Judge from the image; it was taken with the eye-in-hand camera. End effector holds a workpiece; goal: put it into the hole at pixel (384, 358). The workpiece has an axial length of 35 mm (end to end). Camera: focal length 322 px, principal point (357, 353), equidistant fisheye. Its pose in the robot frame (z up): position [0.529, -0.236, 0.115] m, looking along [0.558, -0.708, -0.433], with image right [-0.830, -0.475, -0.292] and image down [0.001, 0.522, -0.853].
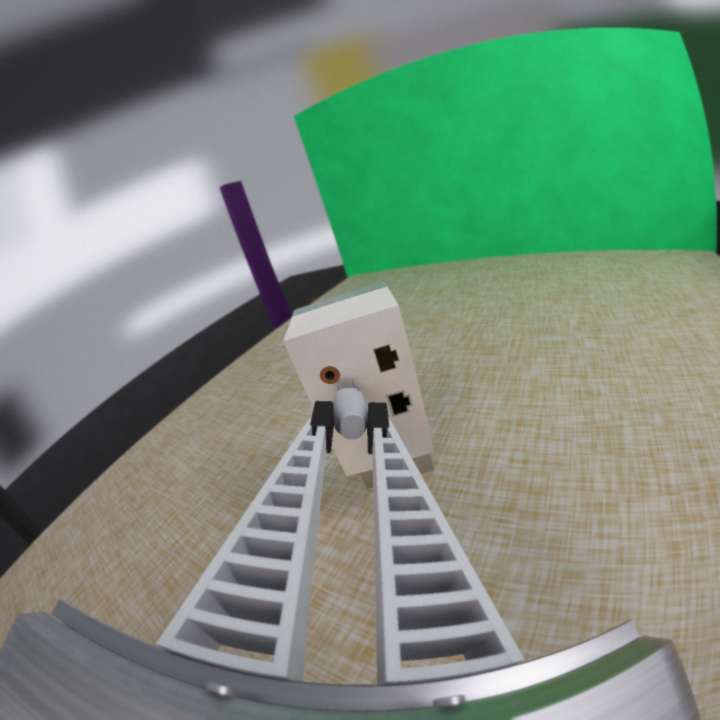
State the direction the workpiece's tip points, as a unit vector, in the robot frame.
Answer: [0.62, -0.78, -0.13]

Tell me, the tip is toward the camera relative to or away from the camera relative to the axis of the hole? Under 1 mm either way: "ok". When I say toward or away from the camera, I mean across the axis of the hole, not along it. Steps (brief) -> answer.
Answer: Tip at (345, 389), hole at (384, 358)
Gap along the axis ≈ 1.1 mm
Pushed straight in, it lands at (345, 388)
Its miss has a component of 22.6 px away from the camera
Scale that way ≈ 1.9 px/mm
Offset = 22.6 / 1.9 = 11.9 mm
Answer: Away

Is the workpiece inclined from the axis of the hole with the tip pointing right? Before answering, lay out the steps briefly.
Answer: Tip at (345, 389)
30 mm back along its center line: (351, 421)
If it were straight, that would be at (347, 430)
The difference has a component of 5.4 px right
At about 2.62 px/mm, that's 5.4 / 2.62 = 2.1 mm
Its rear end leans asin(2.1 / 30) = 4° that way, so its tip points left
Answer: No

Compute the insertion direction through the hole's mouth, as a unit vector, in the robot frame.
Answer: [0.55, -0.83, 0.00]

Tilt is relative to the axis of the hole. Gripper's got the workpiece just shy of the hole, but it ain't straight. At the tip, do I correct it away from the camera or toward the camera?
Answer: Toward

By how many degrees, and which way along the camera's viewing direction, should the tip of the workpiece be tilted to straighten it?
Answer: 8° toward the camera

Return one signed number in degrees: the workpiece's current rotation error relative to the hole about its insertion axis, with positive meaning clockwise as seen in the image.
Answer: 18
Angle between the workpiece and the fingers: 10°
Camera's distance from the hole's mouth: 14.4 cm
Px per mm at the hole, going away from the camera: 2.0
